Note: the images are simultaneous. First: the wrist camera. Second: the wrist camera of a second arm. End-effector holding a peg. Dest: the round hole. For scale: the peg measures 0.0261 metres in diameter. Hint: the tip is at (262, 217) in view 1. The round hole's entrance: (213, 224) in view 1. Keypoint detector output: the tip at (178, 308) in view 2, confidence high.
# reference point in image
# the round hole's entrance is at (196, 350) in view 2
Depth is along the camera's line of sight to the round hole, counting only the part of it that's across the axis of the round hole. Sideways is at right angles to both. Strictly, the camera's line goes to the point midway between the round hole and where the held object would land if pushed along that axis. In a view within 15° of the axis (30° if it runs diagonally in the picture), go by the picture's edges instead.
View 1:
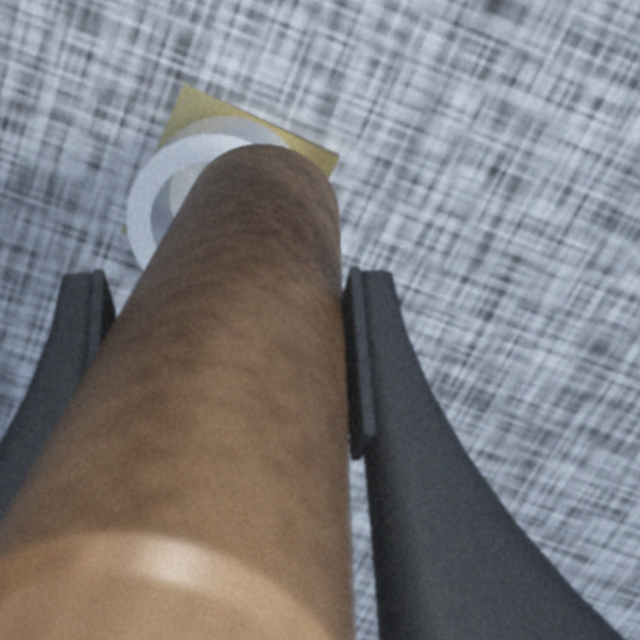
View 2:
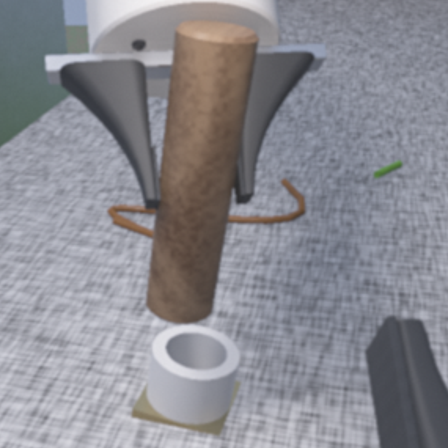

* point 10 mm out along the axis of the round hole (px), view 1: (206, 238)
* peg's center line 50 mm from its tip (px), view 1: (230, 346)
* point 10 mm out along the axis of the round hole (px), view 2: (199, 331)
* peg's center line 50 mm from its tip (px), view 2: (196, 185)
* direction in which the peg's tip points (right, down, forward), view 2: [-0.10, 0.83, 0.55]
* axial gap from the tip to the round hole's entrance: 27.1 mm
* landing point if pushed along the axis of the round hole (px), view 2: (170, 363)
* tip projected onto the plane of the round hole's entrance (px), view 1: (272, 182)
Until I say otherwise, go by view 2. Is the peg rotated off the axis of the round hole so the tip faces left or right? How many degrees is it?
right, 0.5°
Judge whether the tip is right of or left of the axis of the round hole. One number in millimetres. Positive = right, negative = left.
-9.7
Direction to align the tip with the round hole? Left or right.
right
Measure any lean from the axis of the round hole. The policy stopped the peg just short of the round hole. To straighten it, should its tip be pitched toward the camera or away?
Its tip should be pitched away from the camera.
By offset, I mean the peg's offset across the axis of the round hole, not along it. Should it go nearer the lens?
No
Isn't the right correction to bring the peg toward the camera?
No
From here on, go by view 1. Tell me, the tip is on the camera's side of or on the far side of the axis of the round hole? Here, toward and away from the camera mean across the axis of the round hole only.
camera's side
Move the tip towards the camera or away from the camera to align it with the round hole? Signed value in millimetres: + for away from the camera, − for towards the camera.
12.7
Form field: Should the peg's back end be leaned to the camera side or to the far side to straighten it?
The back end should be leaned 2.3° to the camera side.
